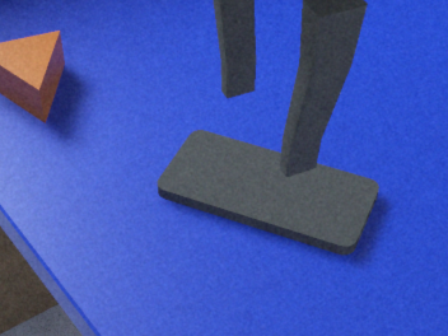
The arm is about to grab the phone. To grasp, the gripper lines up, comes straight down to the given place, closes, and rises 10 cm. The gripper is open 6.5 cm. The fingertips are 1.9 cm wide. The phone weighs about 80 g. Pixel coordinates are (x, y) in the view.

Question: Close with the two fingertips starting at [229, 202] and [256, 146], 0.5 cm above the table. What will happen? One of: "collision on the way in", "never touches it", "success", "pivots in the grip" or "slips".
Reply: collision on the way in
